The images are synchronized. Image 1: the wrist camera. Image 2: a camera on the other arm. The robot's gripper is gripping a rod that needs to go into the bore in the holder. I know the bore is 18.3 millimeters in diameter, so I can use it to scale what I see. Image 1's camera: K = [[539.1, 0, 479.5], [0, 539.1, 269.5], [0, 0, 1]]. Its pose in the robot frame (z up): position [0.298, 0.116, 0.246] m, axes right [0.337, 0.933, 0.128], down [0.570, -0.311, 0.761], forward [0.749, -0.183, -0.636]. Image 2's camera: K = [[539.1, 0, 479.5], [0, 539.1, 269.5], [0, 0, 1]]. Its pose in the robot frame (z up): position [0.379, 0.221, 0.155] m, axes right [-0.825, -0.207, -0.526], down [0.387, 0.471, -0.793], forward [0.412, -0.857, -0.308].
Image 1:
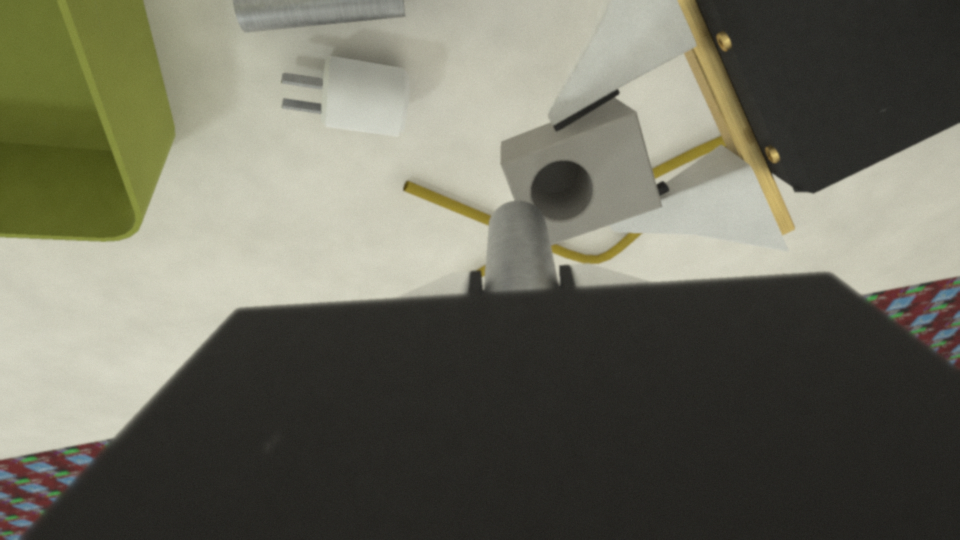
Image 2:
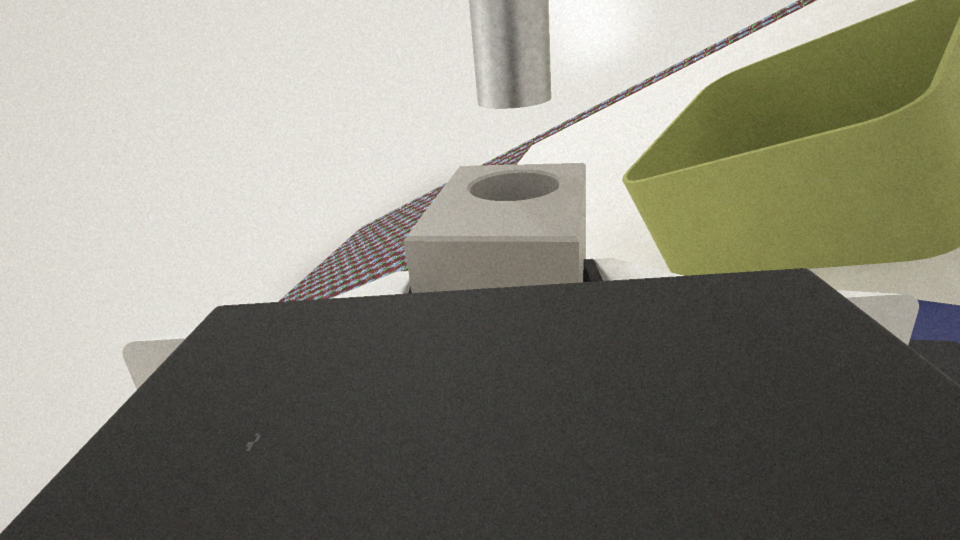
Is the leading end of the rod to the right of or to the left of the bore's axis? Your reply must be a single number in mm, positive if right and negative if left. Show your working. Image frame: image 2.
Tip at (514, 100), bore at (514, 184)
Gap along the axis ≈ 13.8 mm
Pushed straight in, it lands at (517, 162)
Its miss has a component of 5.0 px right
Scale that way ≈ 4.63 px/mm
Offset = 5.0 / 4.63 = 1.1 mm
Final answer: 1.1
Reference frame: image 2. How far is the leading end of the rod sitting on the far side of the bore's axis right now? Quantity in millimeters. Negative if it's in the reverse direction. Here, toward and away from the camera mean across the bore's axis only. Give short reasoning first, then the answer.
Image 2: tip at (514, 100), bore at (514, 184)
Image 1: tip at (517, 228), bore at (562, 191)
Let g be the gap along the axis, d the offset away from image 2's camera, and s the offset to the right in image 2
s ≈ 1.1 mm
In image 2 it looks 17.8 mm out along the axis: 0.95 g + 0.32 d = 17.8
In image 1 it looks -14.7 mm across the axis (right is positive): -0.99 d - 0.16 s = -14.7
Solving: g = 13.8 mm, d = 14.7 mm
Final answer: 14.7
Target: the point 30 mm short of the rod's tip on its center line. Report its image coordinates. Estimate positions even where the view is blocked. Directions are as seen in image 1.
(520, 273)
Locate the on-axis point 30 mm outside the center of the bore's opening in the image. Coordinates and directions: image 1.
(574, 226)
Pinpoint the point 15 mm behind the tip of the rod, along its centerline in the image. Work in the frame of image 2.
(510, 25)
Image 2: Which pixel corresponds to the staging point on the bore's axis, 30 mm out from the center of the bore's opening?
(504, 23)
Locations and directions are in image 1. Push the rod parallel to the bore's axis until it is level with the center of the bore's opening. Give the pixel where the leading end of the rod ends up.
(516, 212)
